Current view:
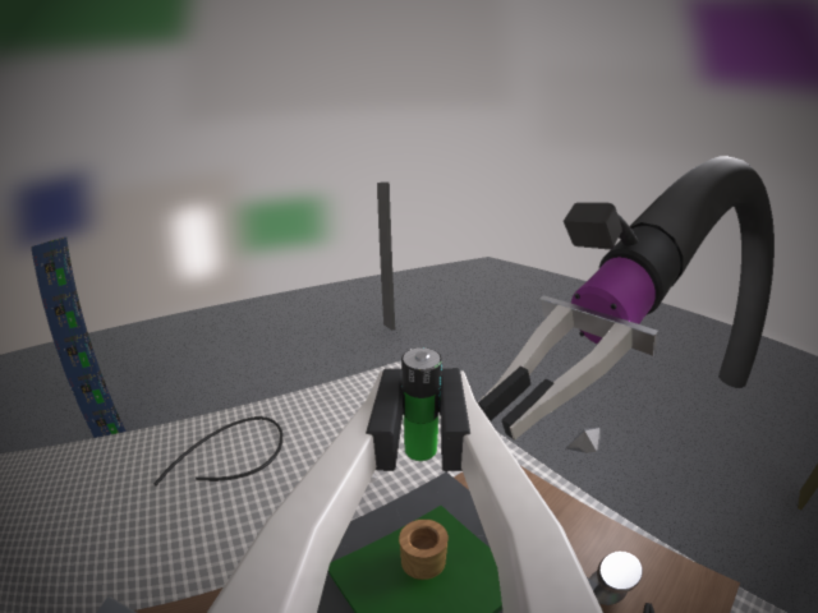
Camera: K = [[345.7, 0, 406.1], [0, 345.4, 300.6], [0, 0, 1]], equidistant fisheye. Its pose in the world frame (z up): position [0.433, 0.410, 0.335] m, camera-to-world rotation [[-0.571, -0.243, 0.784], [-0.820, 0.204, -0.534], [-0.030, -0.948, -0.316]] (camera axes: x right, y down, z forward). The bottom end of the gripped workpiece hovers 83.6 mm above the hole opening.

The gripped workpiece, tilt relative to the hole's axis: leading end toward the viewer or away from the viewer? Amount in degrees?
Away, 7.4 degrees

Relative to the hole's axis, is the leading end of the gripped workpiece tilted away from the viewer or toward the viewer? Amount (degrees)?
Away, 7.4 degrees

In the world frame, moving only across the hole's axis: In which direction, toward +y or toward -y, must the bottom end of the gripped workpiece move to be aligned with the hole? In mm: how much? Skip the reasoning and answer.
-y, 4.8 mm

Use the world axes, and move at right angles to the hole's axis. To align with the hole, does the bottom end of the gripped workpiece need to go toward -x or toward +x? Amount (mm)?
+x, 4.2 mm

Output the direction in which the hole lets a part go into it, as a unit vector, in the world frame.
[0.00, 0.00, -1.00]

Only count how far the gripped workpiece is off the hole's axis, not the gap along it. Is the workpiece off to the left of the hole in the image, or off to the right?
It's off to the left.

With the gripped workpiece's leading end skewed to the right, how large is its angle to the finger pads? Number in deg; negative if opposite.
-1.6

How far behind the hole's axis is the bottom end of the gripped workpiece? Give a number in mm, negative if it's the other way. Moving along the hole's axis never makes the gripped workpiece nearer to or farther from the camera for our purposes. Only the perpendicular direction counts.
-6.2

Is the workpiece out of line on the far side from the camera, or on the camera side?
On the camera side, 6.2 mm.

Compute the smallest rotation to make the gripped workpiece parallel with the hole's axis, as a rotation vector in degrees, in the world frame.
[4, 6, 0]

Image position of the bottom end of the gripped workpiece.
(420, 449)

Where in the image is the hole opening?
(423, 537)

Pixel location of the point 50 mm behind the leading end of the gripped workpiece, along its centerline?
(421, 357)

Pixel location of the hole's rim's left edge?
(409, 537)

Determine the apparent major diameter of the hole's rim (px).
28 px

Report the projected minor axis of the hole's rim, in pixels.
22 px

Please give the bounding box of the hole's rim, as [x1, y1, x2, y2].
[409, 526, 437, 549]

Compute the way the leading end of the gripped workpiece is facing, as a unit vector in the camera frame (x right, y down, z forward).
[0.02, 0.90, 0.44]

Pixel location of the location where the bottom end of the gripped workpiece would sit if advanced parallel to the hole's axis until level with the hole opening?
(421, 545)
